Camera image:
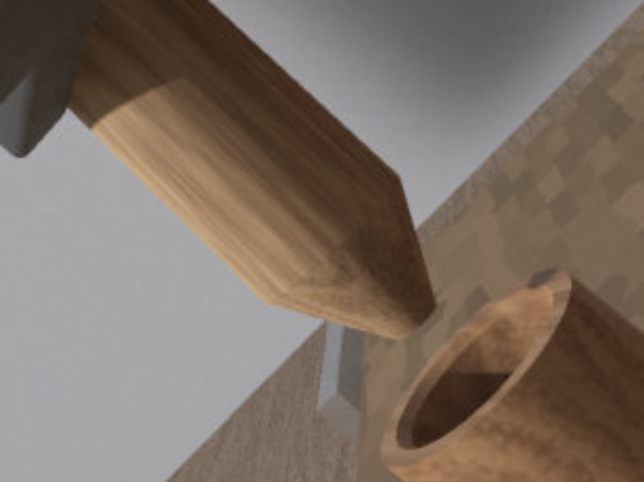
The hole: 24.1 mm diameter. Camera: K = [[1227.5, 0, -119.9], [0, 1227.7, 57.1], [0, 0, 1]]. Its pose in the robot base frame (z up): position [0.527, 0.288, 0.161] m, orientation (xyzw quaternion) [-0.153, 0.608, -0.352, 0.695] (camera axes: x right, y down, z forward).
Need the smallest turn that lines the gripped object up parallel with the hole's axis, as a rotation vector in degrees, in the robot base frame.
[-5, -2, 0]
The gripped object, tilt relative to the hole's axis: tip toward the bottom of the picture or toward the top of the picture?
Down
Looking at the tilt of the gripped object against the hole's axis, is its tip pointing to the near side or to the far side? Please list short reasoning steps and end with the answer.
If it were straight, the gripped object would be seen about 77° from end-on
It's seen about 80° from end-on
Its tail end leans 80 - 77 = 3° to the far side, so its tip points to the near side
So: Near side
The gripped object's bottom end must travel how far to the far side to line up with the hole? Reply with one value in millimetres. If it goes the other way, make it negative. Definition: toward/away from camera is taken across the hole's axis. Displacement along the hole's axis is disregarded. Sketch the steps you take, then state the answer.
Tip at (417, 322), hole at (471, 366)
Gap along the axis ≈ 8.0 mm
Pushed straight in, it lands at (470, 366)
Its miss has a component of 0.6 px to the far side
Scale that way ≈ 2.45 px/mm
Offset = 0.6 / 2.45 = 0.2 mm
So: -0.2
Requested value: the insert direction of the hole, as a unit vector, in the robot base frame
[0.00, 0.00, -1.00]
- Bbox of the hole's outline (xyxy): [403, 292, 544, 441]
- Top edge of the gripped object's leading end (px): (436, 304)
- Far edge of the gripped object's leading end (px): (413, 319)
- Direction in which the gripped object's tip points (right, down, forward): [0.67, 0.69, -0.26]
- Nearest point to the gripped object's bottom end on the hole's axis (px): (417, 322)
